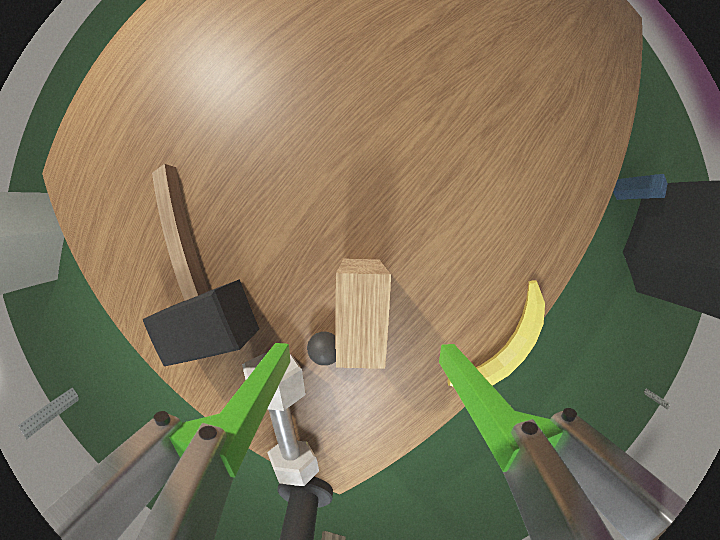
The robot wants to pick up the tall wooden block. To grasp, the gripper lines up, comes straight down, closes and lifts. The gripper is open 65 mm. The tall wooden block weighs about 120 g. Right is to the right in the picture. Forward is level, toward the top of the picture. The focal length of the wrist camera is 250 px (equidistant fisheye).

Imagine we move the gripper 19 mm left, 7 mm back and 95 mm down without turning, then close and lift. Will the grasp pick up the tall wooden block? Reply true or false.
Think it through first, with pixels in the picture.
Open fingertips: [298, 305] and [379, 307]
Their height above the table: 49 mm
Way in: a finger hits the tall wooden block at [383, 329].
Answer: false
